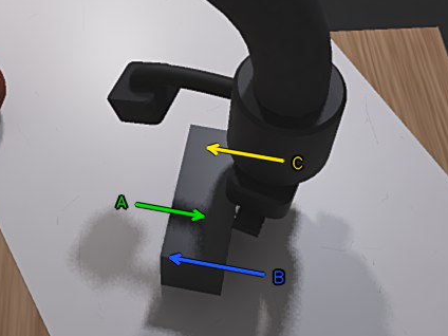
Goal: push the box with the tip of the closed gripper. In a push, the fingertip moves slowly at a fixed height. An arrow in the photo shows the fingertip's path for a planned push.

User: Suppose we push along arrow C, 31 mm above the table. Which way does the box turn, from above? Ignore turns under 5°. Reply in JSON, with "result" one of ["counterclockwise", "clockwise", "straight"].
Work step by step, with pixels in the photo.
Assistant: The push goes from [282, 160] to [208, 147].
In the photo, it goes mostly left.
The center of mass is at [205, 208]. Projected to the push's height, it's at [205, 203].
The push's line passes above the center of mass.
Pushing left, above the center of mass, turns it counterclockwise.
Answer: {"result": "counterclockwise"}
